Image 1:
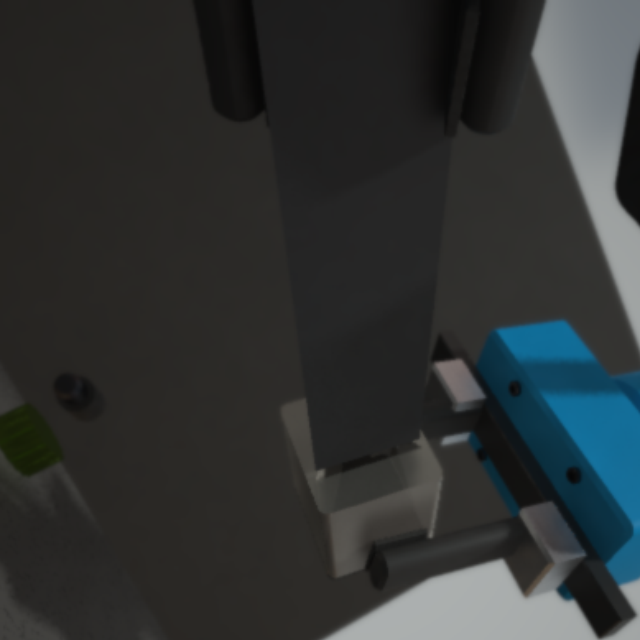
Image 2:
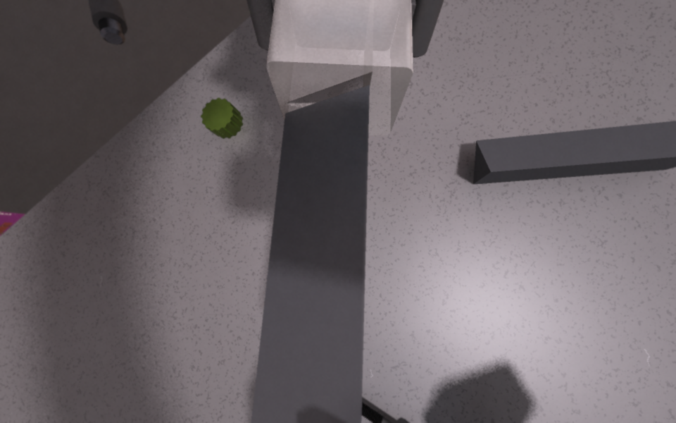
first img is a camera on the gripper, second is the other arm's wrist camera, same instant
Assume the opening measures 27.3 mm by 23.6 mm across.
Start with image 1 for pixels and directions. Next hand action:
It's lined up and straight, so push it straight in.
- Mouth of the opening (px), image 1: (358, 439)
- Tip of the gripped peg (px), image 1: (357, 431)
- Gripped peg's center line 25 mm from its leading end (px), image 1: (355, 356)
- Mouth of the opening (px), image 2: (338, 105)
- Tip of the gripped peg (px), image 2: (337, 115)
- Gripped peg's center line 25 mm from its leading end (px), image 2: (333, 199)
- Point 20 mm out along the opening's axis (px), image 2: (335, 170)
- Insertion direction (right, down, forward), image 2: [0.05, -0.97, 0.24]
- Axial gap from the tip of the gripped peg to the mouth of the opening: 3 mm
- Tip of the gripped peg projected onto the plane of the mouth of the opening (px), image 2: (338, 106)
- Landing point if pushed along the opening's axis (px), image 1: (357, 439)
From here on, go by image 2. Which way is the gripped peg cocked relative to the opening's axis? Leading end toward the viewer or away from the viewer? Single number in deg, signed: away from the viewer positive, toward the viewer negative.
0
